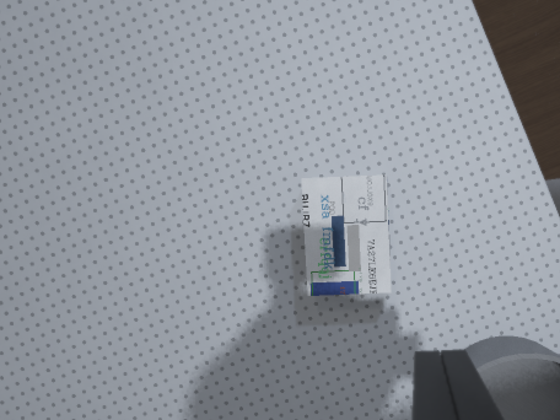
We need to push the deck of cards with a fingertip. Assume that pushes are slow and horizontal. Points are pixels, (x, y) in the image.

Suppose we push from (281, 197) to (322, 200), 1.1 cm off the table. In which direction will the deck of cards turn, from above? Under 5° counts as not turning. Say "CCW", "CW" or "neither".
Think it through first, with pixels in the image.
In the image, it goes mostly right.
The center of mass is at (348, 234).
The push's line passes above the center of mass.
Pushing right, above the center of mass, turns it clockwise.
Answer: CW
